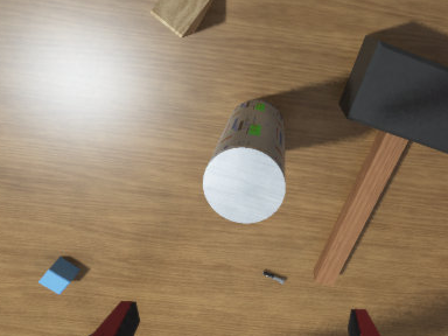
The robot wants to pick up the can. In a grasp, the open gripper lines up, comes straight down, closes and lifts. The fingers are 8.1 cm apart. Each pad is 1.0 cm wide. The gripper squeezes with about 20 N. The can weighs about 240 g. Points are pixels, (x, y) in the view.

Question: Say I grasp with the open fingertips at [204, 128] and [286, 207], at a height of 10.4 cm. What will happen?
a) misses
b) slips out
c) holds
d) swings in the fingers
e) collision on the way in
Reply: c
